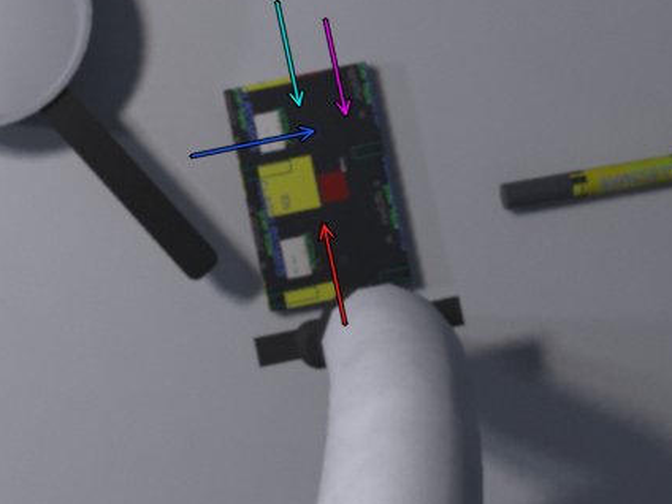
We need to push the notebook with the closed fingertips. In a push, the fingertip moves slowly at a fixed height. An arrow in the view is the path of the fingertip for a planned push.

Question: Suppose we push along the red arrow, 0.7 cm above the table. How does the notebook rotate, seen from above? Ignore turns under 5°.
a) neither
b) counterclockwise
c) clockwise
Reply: a
